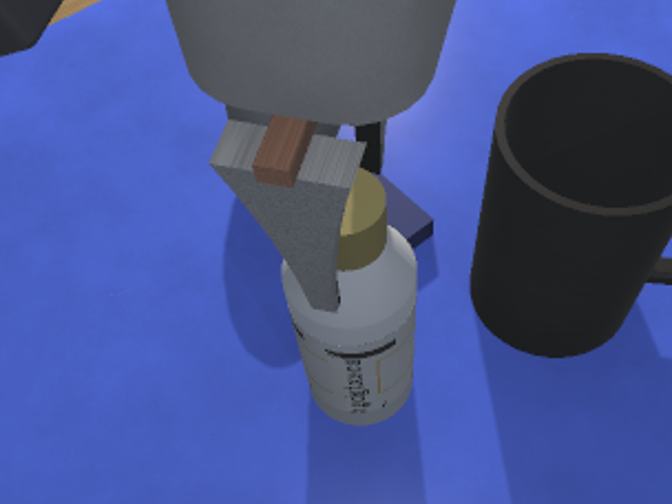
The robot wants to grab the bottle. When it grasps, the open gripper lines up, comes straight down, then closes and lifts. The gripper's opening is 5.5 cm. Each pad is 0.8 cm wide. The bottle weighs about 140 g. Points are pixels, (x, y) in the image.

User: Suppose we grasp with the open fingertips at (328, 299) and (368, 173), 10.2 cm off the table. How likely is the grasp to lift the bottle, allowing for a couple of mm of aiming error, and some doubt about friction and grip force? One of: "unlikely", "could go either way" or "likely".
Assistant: likely
